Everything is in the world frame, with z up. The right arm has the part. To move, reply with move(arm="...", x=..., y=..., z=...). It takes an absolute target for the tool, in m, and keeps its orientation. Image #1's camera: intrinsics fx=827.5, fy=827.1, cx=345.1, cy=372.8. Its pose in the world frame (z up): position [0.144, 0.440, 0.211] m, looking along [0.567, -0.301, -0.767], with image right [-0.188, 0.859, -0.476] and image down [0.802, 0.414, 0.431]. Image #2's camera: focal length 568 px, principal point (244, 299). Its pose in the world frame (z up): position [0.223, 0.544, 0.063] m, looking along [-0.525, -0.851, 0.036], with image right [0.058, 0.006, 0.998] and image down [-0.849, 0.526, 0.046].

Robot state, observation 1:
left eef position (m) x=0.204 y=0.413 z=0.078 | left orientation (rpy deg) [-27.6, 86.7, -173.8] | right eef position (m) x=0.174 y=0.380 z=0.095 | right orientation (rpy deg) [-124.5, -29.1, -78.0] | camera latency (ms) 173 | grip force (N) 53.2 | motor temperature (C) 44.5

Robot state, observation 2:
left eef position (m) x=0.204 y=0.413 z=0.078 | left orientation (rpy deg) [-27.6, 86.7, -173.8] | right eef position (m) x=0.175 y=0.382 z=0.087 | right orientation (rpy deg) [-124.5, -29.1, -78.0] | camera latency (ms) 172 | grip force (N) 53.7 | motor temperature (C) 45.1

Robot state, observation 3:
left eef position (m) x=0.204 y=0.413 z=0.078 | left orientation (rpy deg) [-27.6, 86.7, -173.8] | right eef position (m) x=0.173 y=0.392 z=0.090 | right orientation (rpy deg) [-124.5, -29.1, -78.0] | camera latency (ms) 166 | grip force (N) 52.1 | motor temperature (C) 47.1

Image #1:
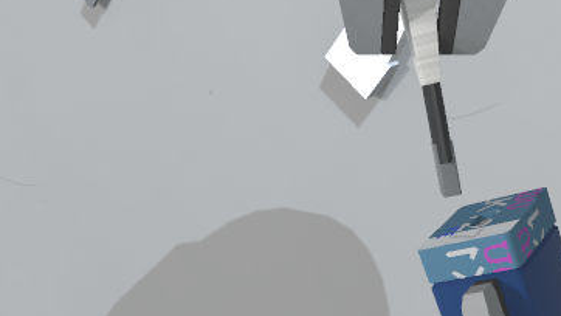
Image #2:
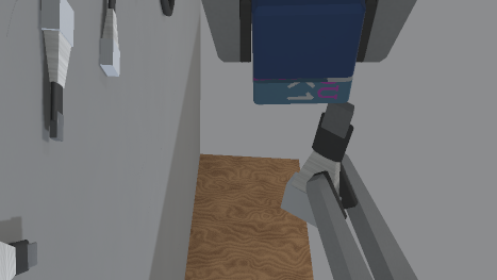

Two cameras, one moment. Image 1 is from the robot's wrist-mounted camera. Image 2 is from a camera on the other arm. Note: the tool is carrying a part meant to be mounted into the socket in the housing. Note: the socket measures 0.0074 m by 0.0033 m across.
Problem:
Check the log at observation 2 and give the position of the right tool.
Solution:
x=0.175 y=0.382 z=0.087
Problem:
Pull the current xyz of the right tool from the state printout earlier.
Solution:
x=0.173 y=0.392 z=0.090
